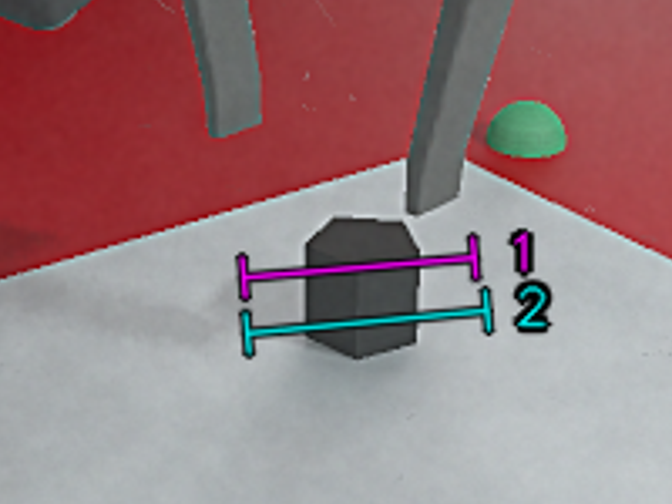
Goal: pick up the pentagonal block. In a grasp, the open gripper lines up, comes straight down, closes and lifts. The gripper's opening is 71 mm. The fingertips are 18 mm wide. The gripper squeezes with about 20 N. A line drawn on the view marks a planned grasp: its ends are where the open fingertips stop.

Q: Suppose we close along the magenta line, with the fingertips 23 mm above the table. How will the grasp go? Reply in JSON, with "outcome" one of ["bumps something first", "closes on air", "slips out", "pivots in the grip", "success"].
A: {"outcome": "success"}
